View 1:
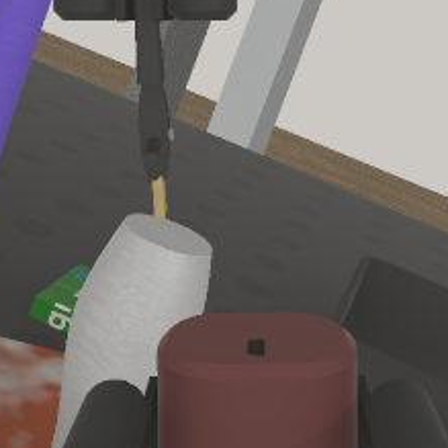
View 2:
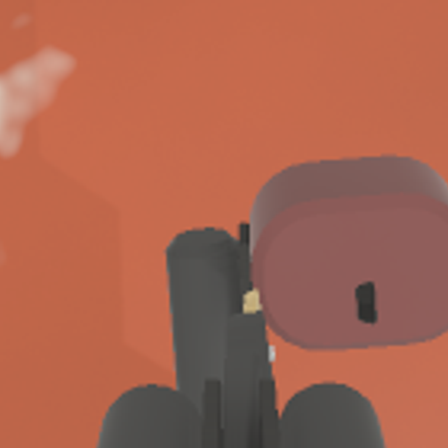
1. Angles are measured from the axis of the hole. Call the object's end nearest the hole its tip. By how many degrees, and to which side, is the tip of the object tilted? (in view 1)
3° to the right
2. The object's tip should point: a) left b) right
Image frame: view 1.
a
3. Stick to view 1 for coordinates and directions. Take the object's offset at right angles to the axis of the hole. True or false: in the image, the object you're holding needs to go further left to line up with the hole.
False
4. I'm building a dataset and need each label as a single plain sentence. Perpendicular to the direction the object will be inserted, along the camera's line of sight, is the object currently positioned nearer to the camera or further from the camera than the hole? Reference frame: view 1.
It is positioned further from the camera.
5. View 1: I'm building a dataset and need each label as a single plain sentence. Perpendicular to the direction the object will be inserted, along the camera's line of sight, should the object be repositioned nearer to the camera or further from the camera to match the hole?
It should be repositioned nearer to the camera.
